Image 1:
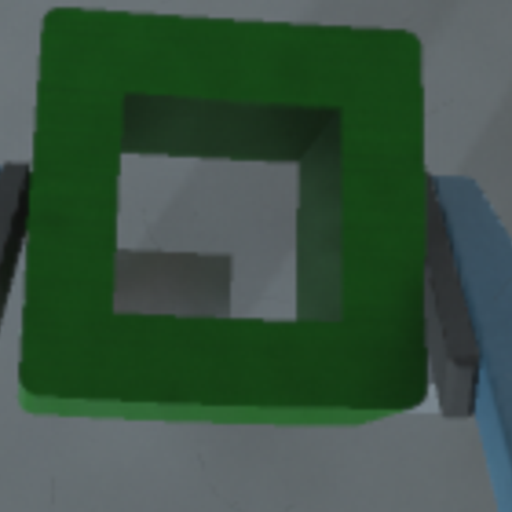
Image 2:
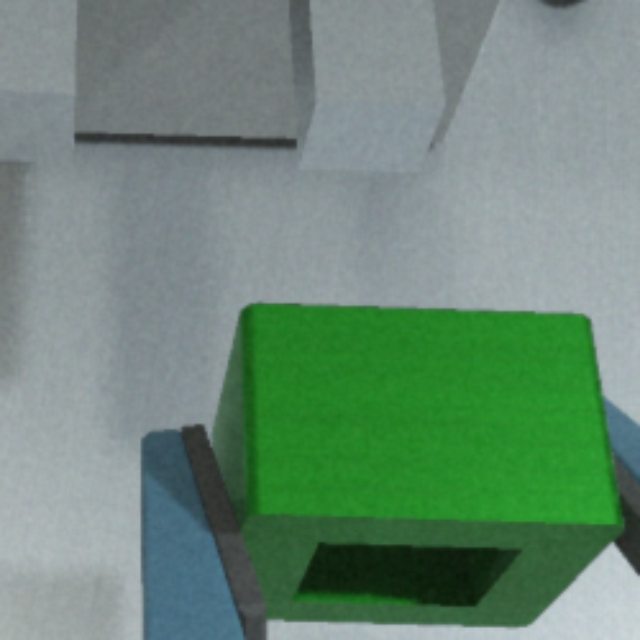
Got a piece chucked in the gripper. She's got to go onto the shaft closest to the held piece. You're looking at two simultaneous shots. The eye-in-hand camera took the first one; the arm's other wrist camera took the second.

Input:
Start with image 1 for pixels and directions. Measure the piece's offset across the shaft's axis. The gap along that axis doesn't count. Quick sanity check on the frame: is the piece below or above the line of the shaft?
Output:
Above
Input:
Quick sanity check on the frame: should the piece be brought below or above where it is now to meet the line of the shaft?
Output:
Below
